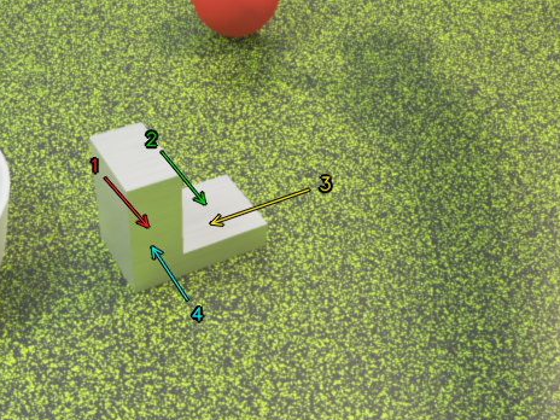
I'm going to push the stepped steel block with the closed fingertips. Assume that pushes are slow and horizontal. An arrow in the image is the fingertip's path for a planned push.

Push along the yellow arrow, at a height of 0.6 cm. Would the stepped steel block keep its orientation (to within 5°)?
Yes
